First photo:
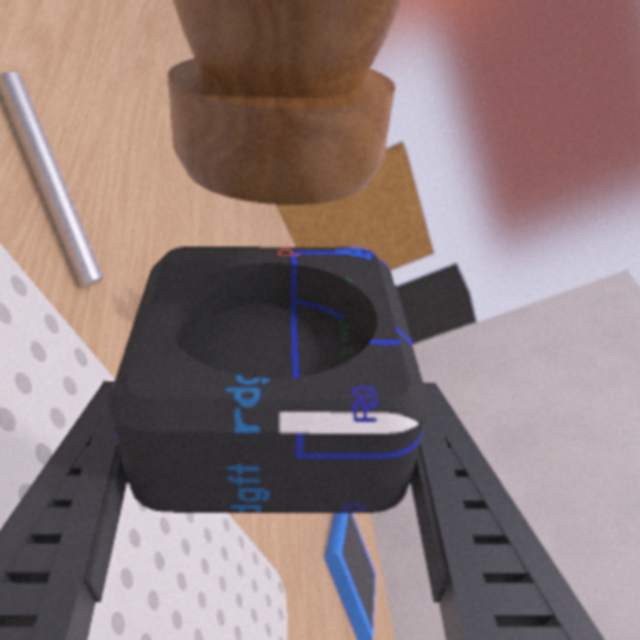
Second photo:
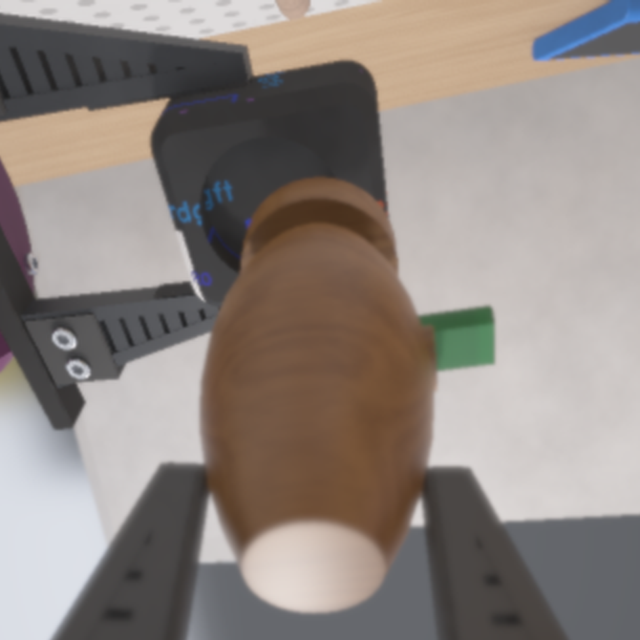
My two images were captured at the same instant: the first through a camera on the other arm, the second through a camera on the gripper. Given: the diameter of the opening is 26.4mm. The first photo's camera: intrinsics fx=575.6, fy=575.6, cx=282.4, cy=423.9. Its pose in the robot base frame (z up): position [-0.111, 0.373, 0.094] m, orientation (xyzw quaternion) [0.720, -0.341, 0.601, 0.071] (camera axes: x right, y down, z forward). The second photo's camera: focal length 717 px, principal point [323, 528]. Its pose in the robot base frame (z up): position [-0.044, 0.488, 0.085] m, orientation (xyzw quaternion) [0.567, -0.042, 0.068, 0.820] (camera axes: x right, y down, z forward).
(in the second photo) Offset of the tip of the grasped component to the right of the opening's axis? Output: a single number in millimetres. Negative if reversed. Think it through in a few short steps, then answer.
Tip at [320, 248], opening at [272, 216]
Gap along the axis ≈ 14.6 mm
Pushed straight in, it lands at [322, 211]
Its miss has a component of 49.2 px to the right
Scale that way ≈ 5.57 px/mm
Offset = 49.2 / 5.57 = 8.8 mm
So: 8.8
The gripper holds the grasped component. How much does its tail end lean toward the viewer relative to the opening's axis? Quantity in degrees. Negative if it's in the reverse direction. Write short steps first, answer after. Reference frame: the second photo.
If it were straight, the grasped component would be seen about 25° from end-on
It's seen about 27° from end-on
Its tail end leans 27 - 25 = 2° away from the viewer, so its tip points toward the viewer
So: -2
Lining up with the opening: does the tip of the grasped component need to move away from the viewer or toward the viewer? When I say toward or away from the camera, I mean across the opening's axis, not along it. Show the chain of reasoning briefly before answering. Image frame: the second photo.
The second photo: tip at [320, 248], opening at [272, 216]
The first photo: tip at [278, 168], opening at [273, 313]
Let g be the gap along the axis, d the offset away from the second photo's camera, and s the offset to the right in the second photo
s ≈ 8.8 mm
In the second photo it looks 3.1 mm out along the axis: 0.39 g + 0.92 d - 0.07 s = 3.1
In the first photo it looks 17.2 mm out along the axis: 0.84 g - 0.16 d + 0.51 s = 17.2
Solving: g = 14.7 mm, d = -2.2 mm
So: away
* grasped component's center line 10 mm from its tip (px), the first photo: [282, 73]
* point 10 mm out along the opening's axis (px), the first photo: [273, 238]
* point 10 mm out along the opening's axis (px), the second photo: [268, 240]
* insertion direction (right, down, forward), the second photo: [0.02, -0.72, 0.69]
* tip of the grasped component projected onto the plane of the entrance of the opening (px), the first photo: [277, 277]
